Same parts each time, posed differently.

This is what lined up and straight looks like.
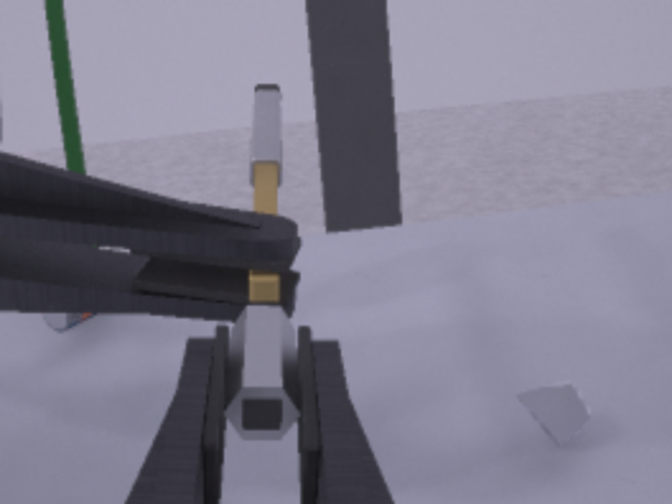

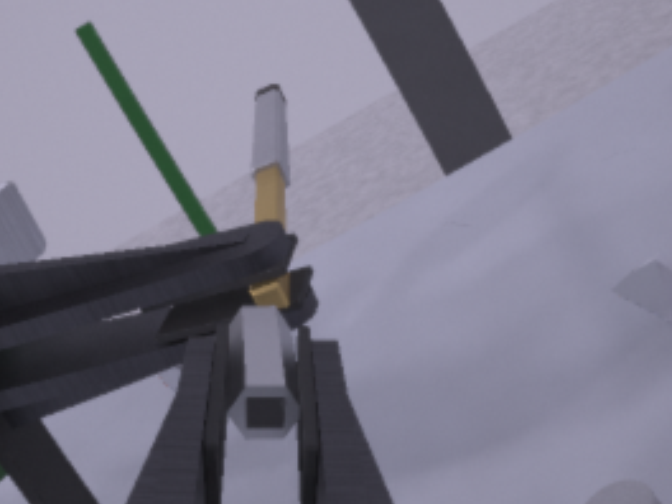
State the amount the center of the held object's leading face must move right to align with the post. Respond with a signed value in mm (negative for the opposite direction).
2

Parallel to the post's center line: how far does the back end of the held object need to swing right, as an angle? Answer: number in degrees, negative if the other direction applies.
-3

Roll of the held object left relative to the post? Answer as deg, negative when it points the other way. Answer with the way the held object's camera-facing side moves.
-25

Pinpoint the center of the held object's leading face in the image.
[258, 330]

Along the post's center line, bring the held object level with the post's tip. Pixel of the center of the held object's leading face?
[259, 303]

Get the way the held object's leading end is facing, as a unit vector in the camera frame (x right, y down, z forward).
[-0.06, -0.30, 0.95]

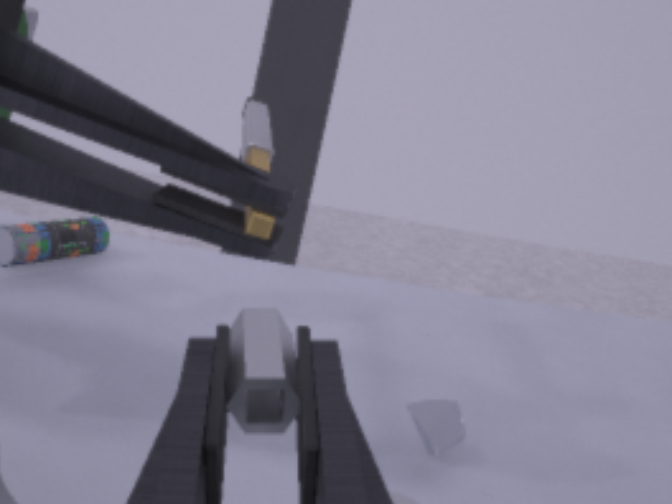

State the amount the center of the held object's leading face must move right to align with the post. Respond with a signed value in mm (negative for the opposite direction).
1

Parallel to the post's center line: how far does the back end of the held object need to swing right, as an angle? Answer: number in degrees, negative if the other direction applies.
-1

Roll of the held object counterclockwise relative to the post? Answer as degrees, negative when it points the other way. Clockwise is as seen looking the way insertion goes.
18

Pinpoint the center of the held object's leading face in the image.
[259, 333]

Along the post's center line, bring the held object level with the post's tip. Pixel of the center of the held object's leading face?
[255, 227]

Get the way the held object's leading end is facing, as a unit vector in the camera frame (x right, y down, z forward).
[-0.05, -0.23, 0.97]

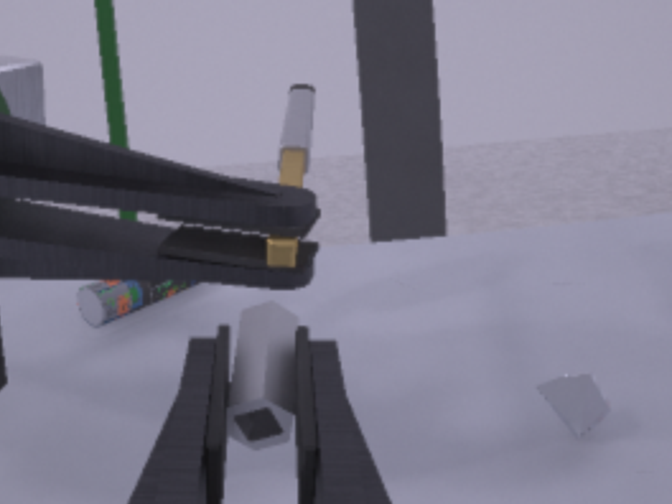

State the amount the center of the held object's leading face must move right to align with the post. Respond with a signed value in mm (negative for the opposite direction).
1

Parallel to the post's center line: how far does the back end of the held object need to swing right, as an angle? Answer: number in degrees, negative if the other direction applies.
-1

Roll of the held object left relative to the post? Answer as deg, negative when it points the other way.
24

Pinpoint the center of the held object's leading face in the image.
[268, 325]

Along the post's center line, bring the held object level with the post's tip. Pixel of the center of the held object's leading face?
[276, 269]

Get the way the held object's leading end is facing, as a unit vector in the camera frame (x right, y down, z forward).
[0.05, -0.42, 0.90]

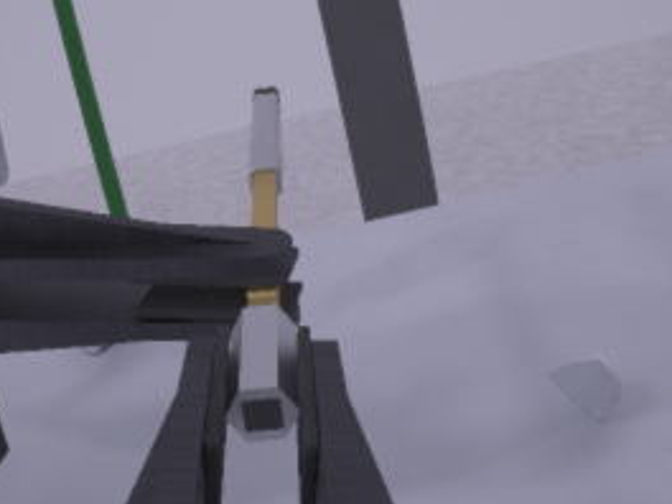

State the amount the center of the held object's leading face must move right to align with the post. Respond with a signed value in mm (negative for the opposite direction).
0

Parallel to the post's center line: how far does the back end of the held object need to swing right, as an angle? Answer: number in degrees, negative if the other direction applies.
0

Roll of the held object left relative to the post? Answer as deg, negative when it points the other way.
1

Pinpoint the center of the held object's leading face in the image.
[263, 329]

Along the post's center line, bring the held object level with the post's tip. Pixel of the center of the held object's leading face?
[264, 295]

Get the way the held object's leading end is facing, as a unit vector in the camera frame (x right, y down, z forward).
[0.00, -0.32, 0.95]

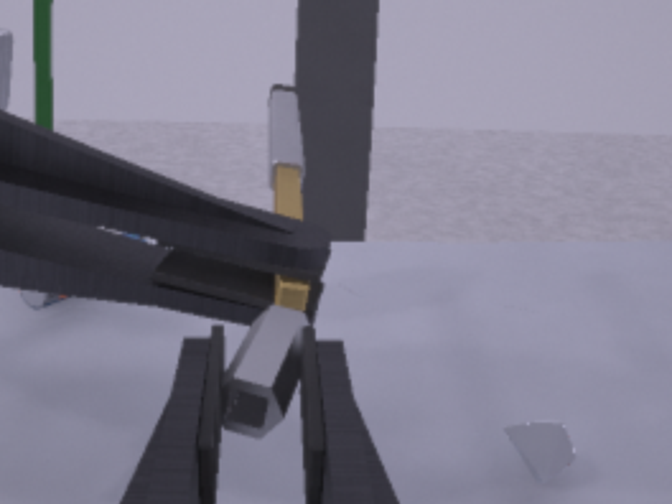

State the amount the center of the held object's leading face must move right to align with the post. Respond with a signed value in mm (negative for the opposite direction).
2

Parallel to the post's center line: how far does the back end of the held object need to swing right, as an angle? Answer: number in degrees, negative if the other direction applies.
13

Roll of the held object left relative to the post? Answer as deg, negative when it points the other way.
-1

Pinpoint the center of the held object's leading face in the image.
[283, 332]

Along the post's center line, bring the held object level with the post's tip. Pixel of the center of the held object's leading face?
[282, 304]

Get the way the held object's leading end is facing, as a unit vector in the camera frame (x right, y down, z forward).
[0.23, -0.27, 0.94]

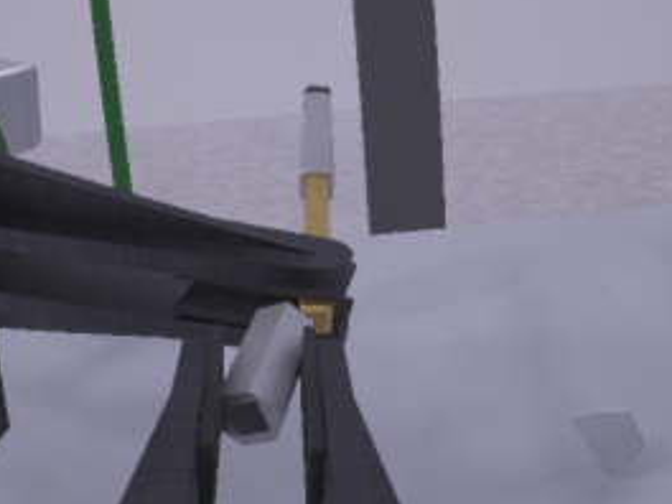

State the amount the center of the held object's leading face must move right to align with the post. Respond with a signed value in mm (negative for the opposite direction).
6

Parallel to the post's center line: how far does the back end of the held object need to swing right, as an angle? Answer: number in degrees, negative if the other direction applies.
11

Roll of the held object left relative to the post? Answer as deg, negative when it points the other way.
25

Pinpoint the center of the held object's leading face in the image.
[284, 328]

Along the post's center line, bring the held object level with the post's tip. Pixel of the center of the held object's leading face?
[285, 317]

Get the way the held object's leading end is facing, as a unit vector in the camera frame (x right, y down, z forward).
[0.24, -0.37, 0.90]

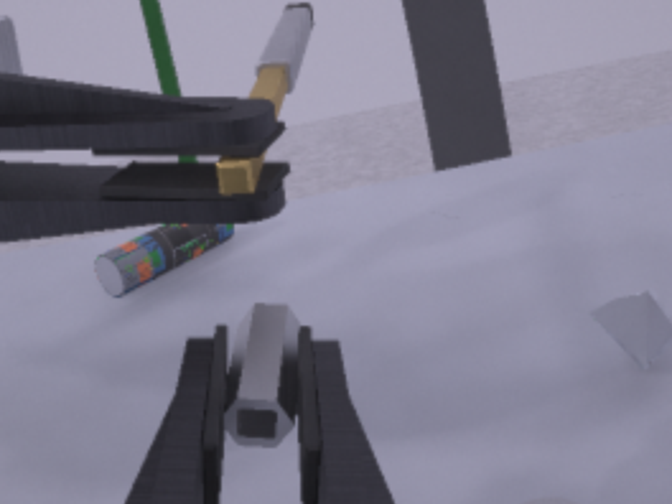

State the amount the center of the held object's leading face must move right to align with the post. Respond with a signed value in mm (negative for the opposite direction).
-14

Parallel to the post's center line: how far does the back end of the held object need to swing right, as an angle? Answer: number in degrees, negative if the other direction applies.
-2

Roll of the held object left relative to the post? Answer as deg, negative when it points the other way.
-8

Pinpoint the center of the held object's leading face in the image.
[271, 326]

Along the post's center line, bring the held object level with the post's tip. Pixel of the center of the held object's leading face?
[271, 324]

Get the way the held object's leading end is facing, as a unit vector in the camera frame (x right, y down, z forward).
[0.08, -0.41, 0.91]
